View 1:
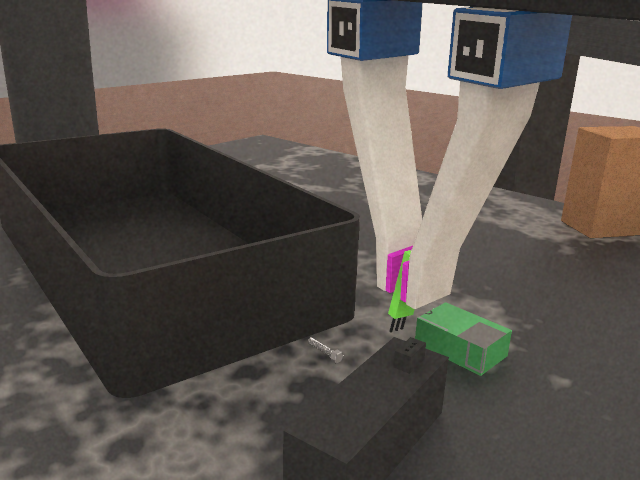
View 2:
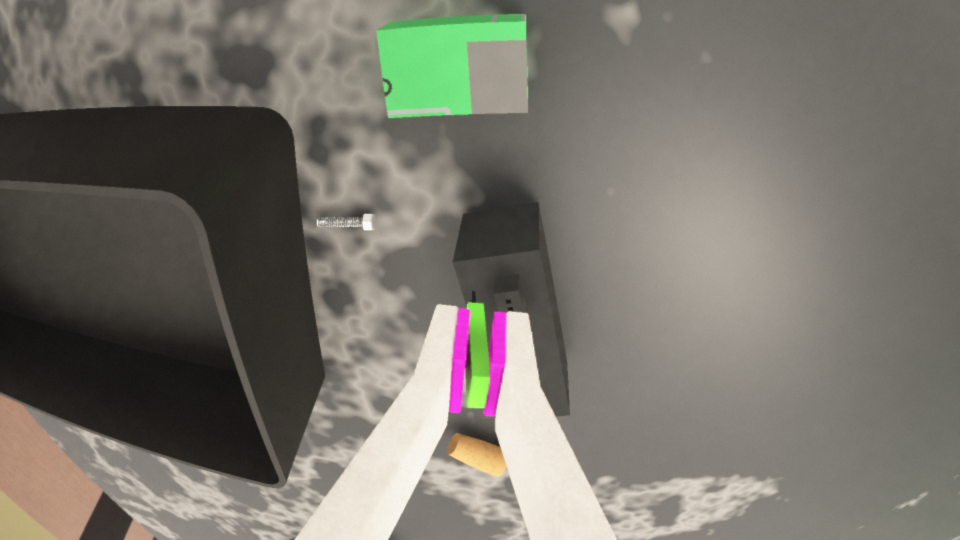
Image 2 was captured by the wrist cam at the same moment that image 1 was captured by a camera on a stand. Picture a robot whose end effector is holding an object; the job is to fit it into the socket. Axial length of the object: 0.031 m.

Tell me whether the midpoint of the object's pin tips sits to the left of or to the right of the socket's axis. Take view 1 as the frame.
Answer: Left
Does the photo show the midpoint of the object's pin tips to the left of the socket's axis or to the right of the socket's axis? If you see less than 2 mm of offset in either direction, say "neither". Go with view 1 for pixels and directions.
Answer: Left
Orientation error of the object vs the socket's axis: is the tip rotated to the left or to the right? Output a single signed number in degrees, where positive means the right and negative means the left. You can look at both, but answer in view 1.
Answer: -8.9
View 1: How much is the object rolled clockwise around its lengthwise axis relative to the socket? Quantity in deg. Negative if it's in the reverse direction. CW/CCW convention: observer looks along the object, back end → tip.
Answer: +20.4
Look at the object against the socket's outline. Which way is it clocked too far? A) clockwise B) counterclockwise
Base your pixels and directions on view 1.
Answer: A
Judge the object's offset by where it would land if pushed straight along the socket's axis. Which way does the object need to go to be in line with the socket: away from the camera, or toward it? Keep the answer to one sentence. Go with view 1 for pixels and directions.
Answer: It needs to go toward the camera.
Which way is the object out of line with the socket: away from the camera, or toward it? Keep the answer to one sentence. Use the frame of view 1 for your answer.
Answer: It is out of line away from the camera.
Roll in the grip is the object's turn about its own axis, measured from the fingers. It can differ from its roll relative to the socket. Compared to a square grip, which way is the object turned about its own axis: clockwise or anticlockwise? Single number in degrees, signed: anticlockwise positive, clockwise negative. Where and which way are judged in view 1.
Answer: -2.1
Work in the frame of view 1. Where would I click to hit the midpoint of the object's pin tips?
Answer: (396, 330)
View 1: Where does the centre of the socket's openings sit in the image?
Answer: (410, 346)
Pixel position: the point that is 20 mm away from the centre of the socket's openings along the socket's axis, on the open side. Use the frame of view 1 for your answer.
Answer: (415, 293)
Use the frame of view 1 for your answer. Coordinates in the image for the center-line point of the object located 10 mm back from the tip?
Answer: (402, 306)
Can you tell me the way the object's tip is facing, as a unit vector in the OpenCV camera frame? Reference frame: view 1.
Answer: [-0.18, 0.89, 0.41]
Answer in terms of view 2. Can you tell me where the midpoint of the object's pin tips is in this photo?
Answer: (472, 301)
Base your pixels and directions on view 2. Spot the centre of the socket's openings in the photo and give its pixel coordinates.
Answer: (510, 309)
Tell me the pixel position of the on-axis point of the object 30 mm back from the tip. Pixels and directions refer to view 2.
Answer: (478, 389)
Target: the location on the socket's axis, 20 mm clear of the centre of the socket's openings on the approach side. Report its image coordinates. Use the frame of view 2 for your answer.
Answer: (506, 369)
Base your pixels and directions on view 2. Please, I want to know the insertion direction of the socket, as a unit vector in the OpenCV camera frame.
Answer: [0.08, -0.60, 0.80]
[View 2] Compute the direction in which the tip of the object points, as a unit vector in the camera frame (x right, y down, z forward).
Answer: [-0.06, -0.53, 0.85]
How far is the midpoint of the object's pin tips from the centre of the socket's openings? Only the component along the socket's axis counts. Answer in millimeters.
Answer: 1.0 mm
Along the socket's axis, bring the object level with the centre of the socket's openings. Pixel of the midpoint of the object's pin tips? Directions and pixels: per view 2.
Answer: (472, 298)
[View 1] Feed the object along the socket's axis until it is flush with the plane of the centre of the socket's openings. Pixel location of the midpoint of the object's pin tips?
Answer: (396, 332)
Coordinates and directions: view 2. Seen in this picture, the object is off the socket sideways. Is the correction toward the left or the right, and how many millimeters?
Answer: Toward the right, 9.4 mm
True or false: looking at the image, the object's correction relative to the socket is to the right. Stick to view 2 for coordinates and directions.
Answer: True
